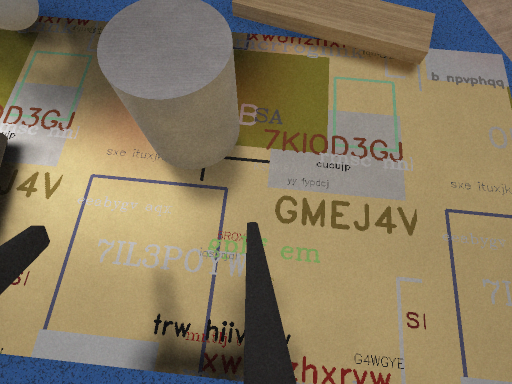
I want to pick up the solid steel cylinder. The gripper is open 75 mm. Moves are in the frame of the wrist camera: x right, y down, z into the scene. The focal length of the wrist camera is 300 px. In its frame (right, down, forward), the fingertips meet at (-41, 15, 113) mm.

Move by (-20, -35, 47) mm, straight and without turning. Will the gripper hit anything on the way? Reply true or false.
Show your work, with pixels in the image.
Path of the gripper's tip: (147, 232) to (141, 154)
Height above the table: 77 mm to 45 mm
Nothing is in the way.
Answer: false

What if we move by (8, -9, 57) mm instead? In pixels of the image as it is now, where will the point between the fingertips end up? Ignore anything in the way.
(198, 203)

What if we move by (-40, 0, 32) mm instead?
(88, 223)
